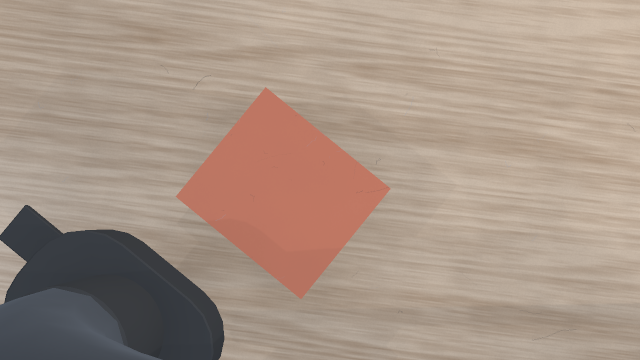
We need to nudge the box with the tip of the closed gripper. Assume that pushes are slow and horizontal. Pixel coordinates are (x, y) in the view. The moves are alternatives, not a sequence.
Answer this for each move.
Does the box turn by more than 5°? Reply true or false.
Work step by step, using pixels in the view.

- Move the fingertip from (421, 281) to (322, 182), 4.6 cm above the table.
Center of mass: (286, 195)
Looking along the push, its line passes 1.7 cm right of the center of mass.
Pushing on the right turns it counterclockwise.
Answer: true

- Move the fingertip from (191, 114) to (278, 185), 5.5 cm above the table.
Center of mass: (286, 195)
Looking along the push, its line passes 0.1 cm left of the center of mass.
That leaves almost no lever to turn it.
Answer: false
